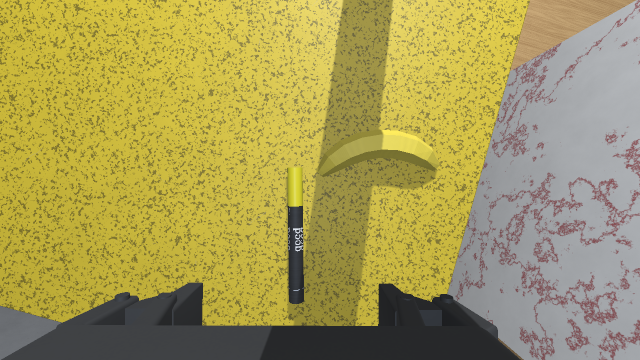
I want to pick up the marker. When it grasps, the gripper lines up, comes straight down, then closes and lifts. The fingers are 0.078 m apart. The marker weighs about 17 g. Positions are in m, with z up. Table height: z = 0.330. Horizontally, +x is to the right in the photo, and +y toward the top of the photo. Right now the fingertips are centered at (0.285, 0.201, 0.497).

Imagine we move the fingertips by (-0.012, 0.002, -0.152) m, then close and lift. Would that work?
No.
